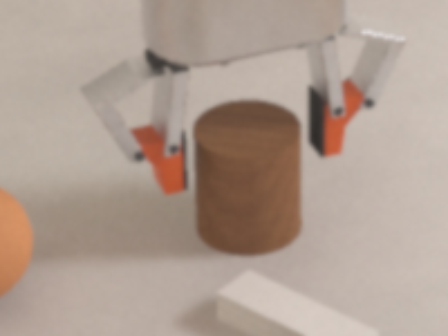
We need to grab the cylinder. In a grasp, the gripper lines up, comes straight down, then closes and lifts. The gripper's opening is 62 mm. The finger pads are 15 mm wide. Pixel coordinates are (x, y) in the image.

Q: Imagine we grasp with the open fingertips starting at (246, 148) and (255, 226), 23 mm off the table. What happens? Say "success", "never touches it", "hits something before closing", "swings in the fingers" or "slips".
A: success
